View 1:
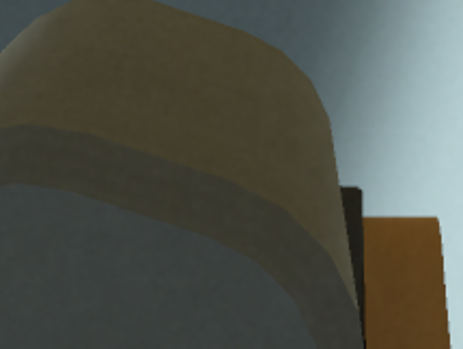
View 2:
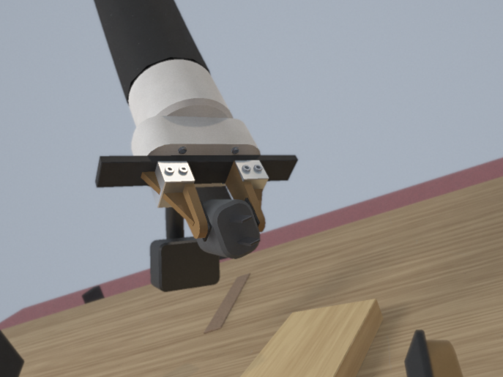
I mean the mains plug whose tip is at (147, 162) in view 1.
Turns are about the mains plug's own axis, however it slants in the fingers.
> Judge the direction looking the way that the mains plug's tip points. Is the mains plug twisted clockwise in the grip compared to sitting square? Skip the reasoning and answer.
yes
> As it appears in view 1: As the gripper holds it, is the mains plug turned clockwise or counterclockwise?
clockwise
